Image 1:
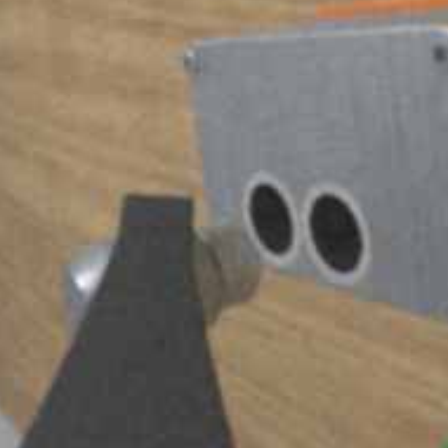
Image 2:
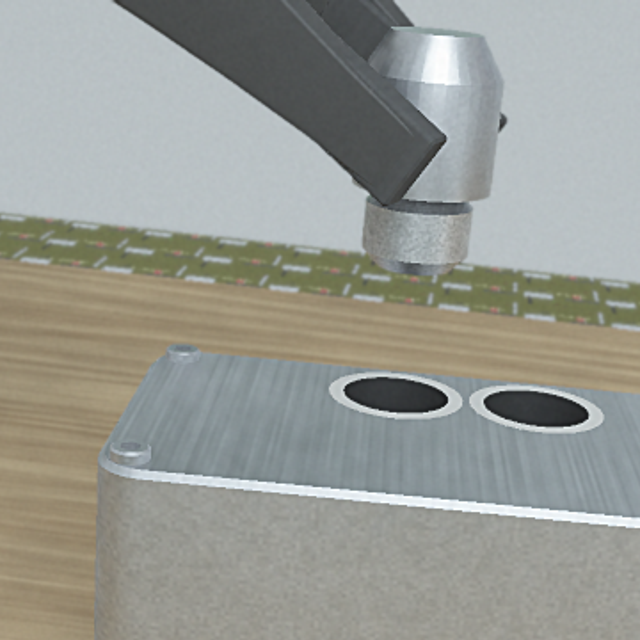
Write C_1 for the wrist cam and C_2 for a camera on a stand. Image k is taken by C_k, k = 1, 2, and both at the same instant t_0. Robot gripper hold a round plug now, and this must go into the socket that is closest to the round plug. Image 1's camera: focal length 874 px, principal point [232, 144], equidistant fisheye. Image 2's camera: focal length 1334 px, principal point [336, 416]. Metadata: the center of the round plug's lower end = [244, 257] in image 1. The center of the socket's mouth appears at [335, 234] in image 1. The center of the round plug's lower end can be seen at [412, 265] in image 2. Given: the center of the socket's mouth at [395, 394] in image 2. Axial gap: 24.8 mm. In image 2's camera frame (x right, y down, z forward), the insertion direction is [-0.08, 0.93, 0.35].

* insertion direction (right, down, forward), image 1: [0.83, -0.20, 0.52]
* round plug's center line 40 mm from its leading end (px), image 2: [437, 31]
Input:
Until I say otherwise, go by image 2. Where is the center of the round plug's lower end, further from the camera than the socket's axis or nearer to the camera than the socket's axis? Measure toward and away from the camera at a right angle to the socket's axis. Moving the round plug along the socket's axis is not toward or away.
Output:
nearer
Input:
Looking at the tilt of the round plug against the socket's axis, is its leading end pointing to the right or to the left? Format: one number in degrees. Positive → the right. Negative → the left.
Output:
0
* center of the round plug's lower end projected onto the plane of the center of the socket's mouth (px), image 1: [332, 228]
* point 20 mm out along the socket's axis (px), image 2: [406, 290]
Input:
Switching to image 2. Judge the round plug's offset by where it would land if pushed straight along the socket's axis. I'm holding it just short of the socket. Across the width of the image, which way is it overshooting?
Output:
To the right.
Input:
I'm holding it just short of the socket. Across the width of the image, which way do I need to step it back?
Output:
To the left.
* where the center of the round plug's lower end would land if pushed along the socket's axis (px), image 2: [399, 397]
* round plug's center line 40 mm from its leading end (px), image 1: [76, 310]
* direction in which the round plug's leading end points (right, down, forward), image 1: [0.83, -0.20, 0.52]
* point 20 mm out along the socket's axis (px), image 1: [265, 257]
